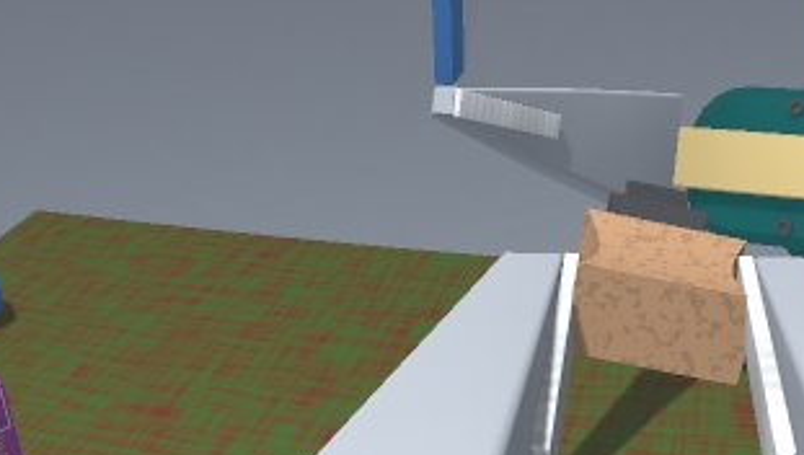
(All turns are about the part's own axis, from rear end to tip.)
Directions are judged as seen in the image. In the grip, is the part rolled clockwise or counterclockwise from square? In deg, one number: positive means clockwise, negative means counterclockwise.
11
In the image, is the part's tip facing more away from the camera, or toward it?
away
